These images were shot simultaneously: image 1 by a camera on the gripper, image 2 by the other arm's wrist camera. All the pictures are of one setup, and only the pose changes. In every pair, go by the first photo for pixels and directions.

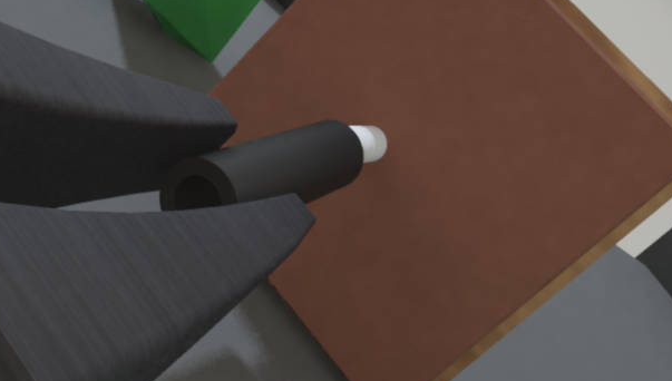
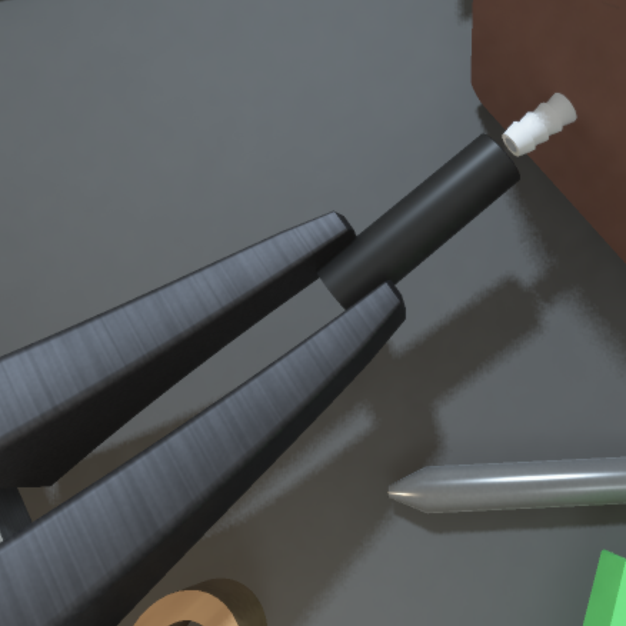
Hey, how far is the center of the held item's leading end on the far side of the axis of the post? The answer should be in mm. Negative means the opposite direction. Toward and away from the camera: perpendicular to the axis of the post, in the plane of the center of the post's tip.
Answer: 1.5
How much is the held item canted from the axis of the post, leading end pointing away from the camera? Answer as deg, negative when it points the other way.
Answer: -5
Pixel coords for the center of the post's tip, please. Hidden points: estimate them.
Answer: (344, 145)
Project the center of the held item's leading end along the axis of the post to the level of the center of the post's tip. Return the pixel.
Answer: (337, 153)

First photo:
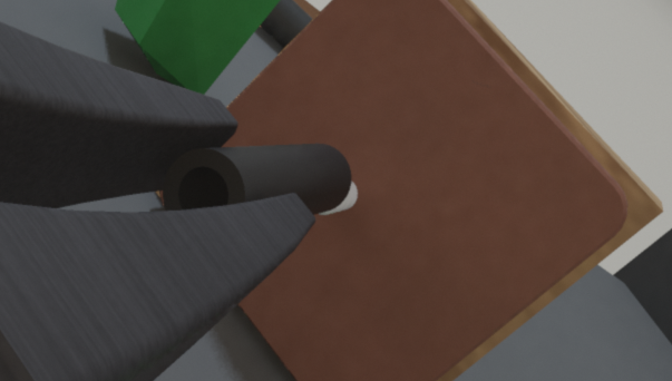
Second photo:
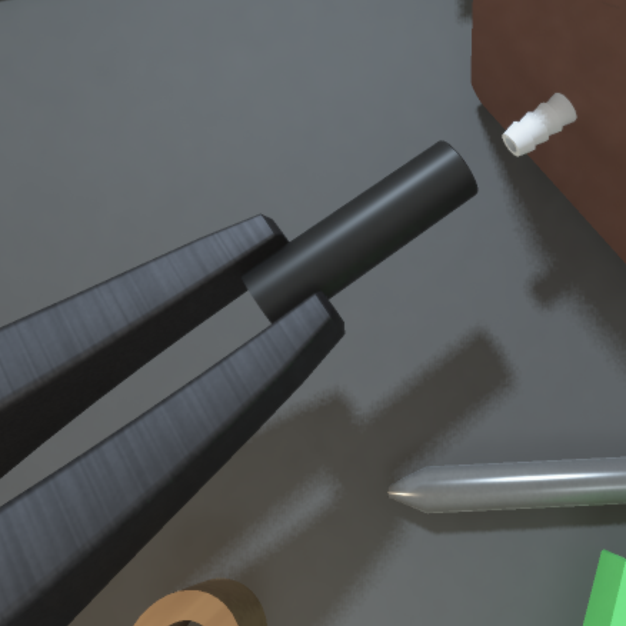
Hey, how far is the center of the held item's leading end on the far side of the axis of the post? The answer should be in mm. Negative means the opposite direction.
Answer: -7.3
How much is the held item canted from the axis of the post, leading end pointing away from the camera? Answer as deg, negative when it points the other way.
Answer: 0
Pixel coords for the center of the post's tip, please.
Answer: (316, 198)
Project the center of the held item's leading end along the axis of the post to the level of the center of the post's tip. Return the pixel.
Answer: (344, 173)

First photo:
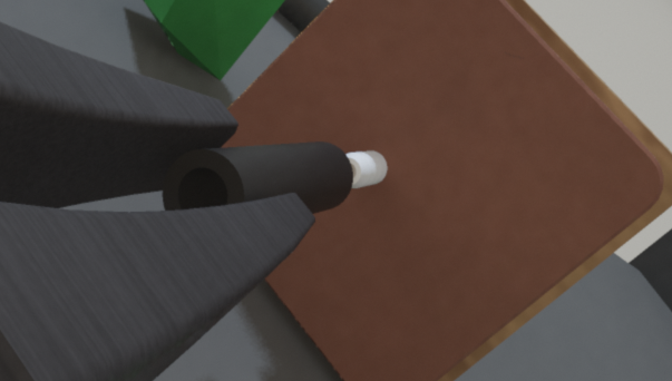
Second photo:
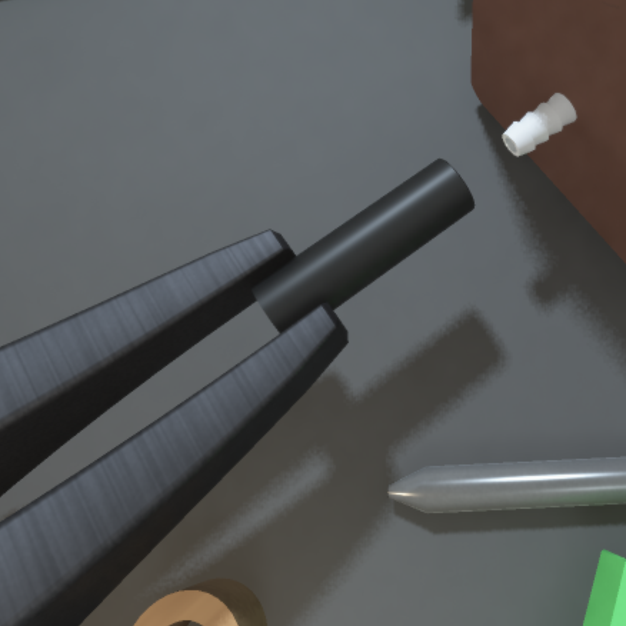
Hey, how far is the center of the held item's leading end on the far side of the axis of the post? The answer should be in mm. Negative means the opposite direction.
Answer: 0.0
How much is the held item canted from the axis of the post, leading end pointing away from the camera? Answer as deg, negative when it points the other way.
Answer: 0
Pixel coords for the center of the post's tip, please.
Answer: (347, 171)
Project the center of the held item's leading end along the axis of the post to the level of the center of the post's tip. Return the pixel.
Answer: (347, 171)
